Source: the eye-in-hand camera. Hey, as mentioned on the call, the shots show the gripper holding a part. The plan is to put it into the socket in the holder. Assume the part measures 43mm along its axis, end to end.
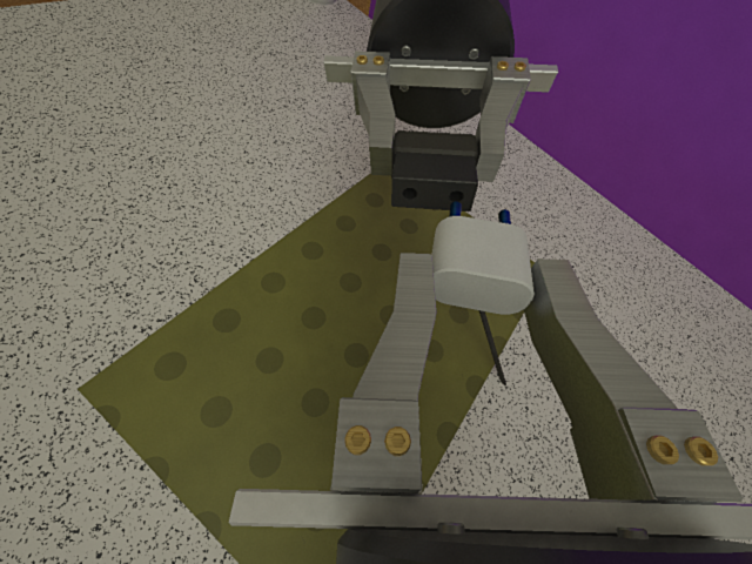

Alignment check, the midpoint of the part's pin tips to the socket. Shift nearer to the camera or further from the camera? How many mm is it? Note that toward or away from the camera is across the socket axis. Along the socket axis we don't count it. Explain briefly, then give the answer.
Leading end at (479, 209), socket at (432, 195)
Gap along the axis ≈ 6.3 mm
Pushed straight in, it lands at (478, 199)
Its miss has a component of 8.1 px further from the camera
Scale that way ≈ 1.95 px/mm
Offset = 8.1 / 1.95 = 4.2 mm
=> 4.2 mm nearer
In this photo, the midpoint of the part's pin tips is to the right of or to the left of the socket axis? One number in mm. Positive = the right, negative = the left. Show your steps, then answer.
Leading end at (479, 209), socket at (432, 195)
Gap along the axis ≈ 6.3 mm
Pushed straight in, it lands at (478, 199)
Its miss has a component of 45.5 px to the right
Scale that way ≈ 2.51 px/mm
Offset = 45.5 / 2.51 = 18.1 mm
=> 18.1
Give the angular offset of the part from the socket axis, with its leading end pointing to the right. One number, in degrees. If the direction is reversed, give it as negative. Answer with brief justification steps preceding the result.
Leading end at (479, 209)
30 mm back along its center line: (478, 263)
If it were straight, that would be at (487, 267)
The difference has a component of 8.2 px to the left
At about 3.08 px/mm, that's 8.2 / 3.08 = 2.7 mm
Its back end leans asin(2.7 / 30) = 5° that way, so its leading end points to the right
=> 5
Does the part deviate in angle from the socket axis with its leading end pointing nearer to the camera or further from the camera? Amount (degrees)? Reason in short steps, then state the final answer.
If it were straight, the part would be seen about 41° from end-on
It's seen about 36° from end-on
Its back end leans 41 - 36 = 5° nearer to the camera, so its leading end points further from the camera
=> 5° further
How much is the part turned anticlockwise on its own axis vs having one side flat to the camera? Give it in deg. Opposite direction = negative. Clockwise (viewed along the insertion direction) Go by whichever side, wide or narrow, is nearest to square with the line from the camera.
-14
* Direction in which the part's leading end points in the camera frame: [0.20, -0.74, 0.65]
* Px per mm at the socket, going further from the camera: 2.0
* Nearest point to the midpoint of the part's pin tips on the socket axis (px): (432, 205)
